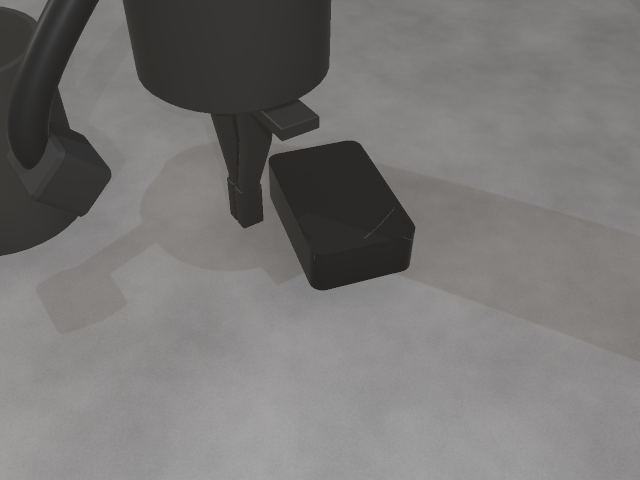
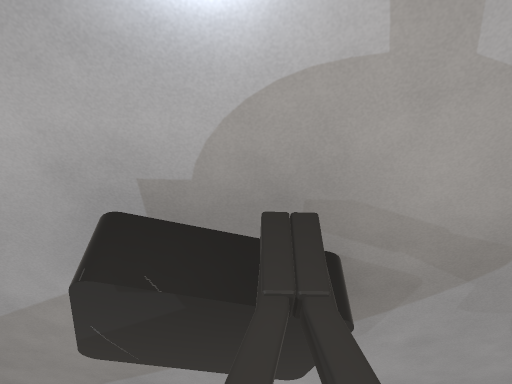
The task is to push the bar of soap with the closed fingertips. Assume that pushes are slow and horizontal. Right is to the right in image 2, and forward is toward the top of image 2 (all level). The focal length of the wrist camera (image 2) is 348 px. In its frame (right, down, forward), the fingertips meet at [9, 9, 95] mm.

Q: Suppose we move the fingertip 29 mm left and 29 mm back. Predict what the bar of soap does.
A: It slides, and turns counterclockwise by about 20° (seen from above).
